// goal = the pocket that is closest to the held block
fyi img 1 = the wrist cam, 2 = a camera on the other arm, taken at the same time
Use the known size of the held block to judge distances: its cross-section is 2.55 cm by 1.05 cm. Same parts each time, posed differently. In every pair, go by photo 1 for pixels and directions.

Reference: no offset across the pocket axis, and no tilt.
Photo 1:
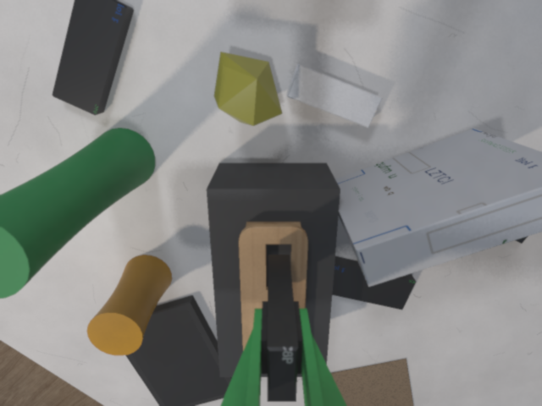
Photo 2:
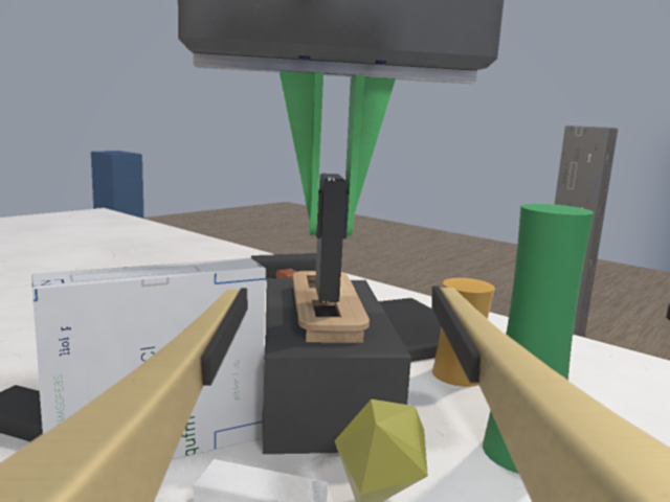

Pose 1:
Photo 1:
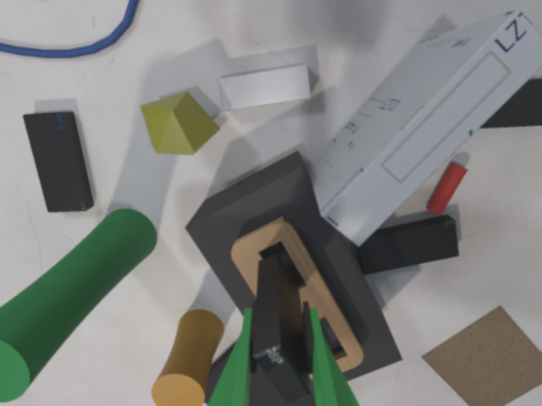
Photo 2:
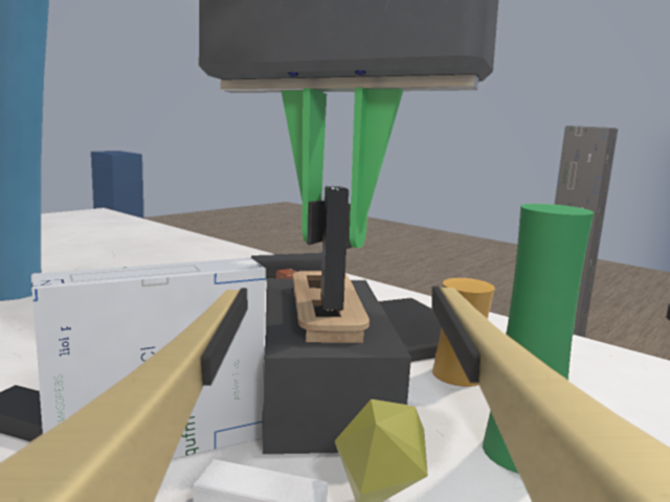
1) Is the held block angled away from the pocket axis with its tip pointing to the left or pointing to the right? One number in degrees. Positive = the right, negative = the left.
-2

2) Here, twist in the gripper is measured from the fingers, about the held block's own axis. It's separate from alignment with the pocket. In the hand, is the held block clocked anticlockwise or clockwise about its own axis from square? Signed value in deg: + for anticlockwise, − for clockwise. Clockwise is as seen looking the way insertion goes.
27
